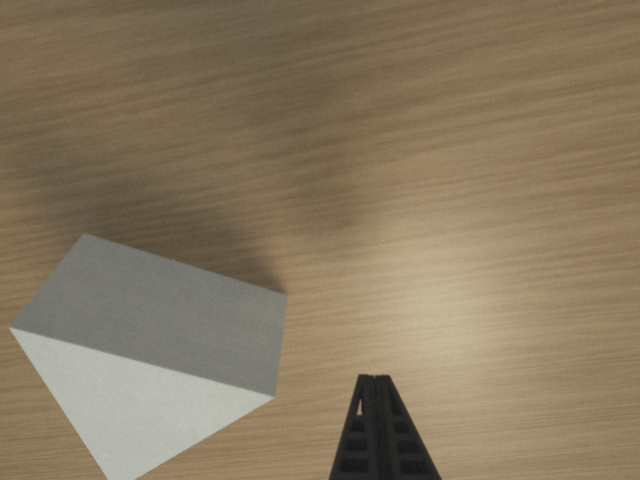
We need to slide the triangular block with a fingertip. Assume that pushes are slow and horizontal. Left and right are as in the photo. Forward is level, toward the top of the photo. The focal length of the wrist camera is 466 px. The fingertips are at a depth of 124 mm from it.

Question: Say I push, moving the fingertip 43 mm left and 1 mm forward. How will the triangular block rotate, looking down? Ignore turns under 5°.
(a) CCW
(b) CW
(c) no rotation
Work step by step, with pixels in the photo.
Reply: The push goes from (373, 381) to (212, 374).
In the photo, it goes mostly left.
The center of mass is at (158, 357). Projected to the push's height, it's at (148, 382).
The push's line passes above the center of mass.
Pushing left, above the center of mass, turns it counterclockwise.
Answer: a
